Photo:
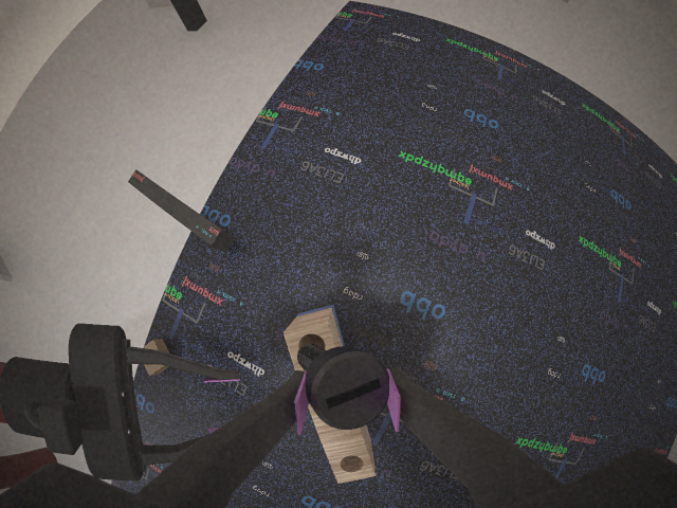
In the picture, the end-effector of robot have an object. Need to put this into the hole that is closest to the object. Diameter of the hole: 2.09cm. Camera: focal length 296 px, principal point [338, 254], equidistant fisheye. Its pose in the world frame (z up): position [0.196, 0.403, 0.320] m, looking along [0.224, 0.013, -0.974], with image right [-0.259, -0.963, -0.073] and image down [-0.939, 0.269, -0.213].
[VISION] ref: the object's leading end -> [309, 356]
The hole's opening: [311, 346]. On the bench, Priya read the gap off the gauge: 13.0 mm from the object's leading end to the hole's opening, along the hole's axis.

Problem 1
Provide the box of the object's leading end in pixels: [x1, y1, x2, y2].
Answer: [297, 344, 321, 367]

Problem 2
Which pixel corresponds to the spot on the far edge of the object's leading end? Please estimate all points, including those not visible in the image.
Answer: [306, 367]

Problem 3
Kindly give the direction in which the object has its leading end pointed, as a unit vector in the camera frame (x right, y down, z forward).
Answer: [-0.30, 0.15, 0.94]

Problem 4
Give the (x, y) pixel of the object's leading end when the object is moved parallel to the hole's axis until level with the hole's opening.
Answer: [311, 350]

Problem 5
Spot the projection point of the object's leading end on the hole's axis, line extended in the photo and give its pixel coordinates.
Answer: [310, 351]

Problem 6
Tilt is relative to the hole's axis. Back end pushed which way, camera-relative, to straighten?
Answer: Away from the camera.

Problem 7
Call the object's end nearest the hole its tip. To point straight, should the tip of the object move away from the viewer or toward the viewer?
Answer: toward

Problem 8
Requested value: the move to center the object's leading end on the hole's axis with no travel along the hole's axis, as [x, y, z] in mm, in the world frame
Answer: [3.1, -1.1, 0.6]

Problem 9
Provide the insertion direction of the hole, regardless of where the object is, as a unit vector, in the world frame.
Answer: [0.20, 0.00, -0.98]

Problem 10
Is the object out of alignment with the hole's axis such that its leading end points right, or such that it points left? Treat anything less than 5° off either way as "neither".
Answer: left

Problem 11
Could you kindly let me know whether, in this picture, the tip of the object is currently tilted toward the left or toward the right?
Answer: The tip is tilted toward the left.

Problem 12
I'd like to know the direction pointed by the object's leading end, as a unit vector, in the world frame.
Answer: [0.15, 0.34, -0.93]

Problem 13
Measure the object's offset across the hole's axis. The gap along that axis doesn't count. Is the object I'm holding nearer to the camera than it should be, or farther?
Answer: It's farther than it should be.

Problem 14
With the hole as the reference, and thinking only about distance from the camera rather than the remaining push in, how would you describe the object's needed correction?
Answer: Closer to the camera

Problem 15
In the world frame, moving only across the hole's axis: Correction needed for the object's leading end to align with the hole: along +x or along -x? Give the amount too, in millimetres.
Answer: 3.1 mm +x
